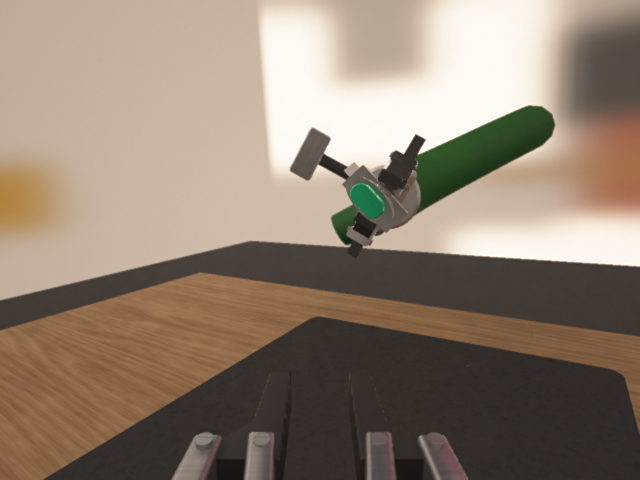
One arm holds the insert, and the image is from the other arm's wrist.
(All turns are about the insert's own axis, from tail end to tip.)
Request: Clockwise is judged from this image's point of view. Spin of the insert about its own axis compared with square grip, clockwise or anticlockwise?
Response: Clockwise
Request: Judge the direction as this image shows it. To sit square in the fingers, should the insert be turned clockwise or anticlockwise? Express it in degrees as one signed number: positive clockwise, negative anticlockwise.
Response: -18
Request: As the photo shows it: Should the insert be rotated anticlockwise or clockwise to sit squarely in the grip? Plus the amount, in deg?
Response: Anticlockwise, 18°
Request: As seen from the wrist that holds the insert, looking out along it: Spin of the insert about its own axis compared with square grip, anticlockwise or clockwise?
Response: Anticlockwise
